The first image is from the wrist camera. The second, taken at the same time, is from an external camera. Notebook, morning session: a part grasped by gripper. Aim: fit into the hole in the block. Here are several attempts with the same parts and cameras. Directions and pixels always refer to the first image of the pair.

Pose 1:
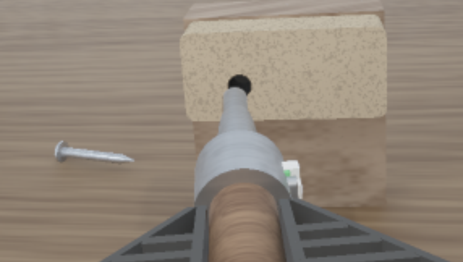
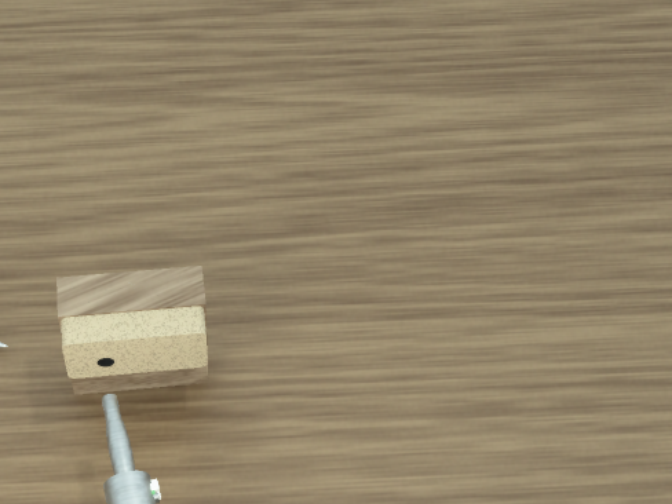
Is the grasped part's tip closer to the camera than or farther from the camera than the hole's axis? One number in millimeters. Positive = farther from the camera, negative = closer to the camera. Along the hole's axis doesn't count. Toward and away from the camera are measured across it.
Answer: -4
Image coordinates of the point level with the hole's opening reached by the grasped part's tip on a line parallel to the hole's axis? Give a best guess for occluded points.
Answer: (241, 73)
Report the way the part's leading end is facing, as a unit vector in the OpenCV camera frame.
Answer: [-0.04, -0.28, 0.96]

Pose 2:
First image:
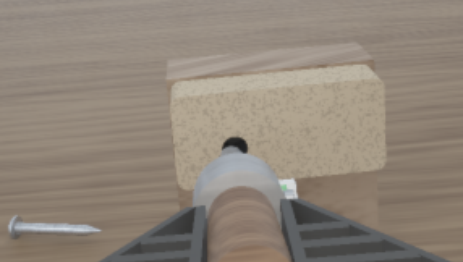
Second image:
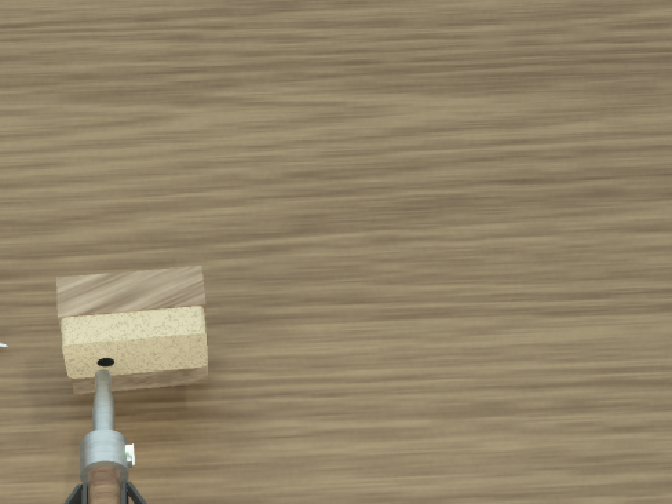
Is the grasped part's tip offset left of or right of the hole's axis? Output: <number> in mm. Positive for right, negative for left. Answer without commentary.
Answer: -1
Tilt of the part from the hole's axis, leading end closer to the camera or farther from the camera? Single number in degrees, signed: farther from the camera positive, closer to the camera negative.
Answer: +13
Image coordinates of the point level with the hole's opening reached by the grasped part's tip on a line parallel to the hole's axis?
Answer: (229, 149)
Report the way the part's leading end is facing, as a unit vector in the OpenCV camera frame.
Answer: [-0.05, -0.01, 1.00]
